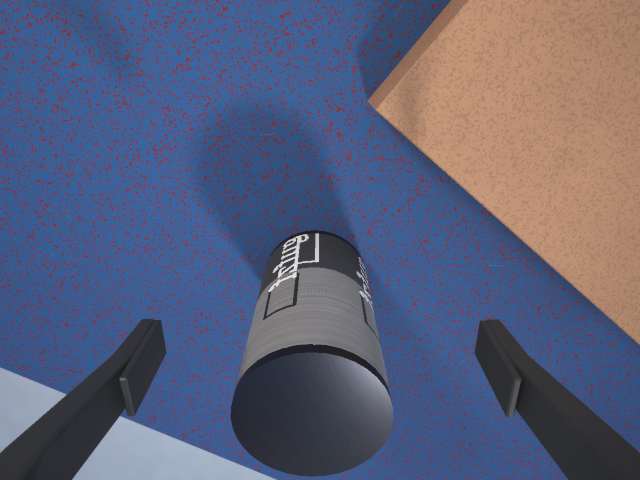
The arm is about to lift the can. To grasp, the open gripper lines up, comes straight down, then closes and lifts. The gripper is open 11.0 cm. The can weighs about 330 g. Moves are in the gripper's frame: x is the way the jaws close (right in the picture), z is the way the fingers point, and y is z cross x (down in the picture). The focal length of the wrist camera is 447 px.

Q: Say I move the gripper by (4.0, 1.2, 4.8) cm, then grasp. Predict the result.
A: A finger hits the can on the way in.

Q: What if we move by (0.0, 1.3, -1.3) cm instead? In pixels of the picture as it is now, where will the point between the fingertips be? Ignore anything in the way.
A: (321, 390)

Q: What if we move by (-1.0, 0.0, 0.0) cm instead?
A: (292, 336)

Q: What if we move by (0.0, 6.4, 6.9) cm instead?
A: (320, 357)

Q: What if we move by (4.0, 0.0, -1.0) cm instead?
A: (442, 355)

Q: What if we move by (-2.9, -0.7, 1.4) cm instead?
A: (242, 297)

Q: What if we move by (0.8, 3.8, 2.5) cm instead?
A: (339, 374)

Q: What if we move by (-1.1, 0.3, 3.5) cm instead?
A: (293, 293)

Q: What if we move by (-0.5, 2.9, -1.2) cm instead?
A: (306, 424)
